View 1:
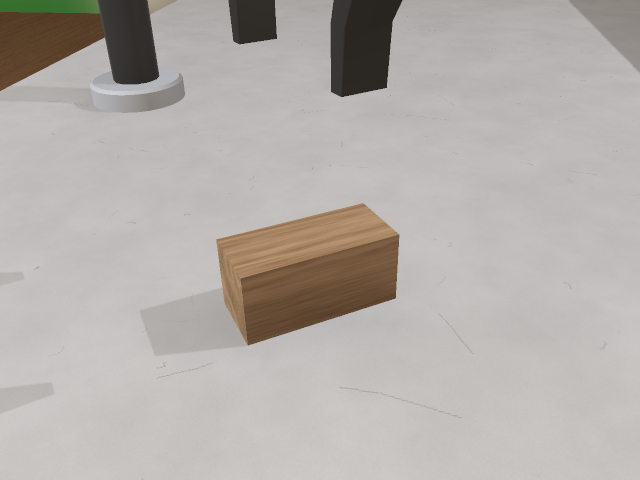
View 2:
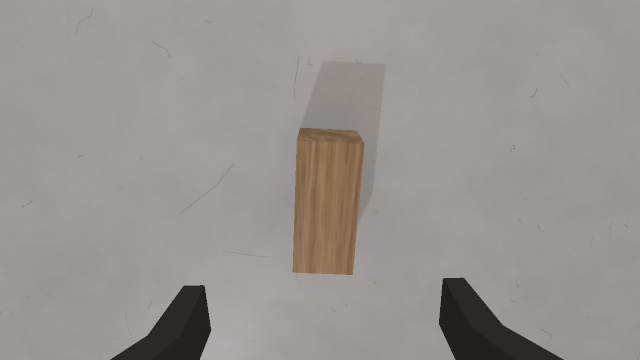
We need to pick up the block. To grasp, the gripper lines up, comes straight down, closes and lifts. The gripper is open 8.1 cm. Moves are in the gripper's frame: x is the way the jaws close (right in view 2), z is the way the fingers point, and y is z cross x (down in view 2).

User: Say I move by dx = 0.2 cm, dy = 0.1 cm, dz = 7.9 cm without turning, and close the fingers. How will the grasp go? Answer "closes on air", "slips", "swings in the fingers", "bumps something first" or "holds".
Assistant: closes on air
